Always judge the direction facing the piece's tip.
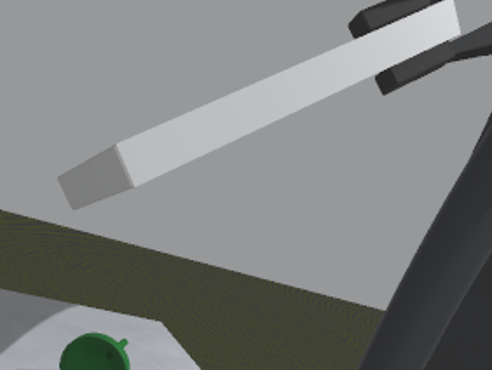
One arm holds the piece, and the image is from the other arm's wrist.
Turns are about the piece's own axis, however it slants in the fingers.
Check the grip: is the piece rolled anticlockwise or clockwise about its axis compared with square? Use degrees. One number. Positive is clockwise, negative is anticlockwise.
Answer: +15.2
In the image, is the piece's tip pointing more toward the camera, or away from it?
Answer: Toward
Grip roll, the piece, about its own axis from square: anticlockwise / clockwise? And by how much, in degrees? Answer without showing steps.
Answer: Clockwise, 15.2°
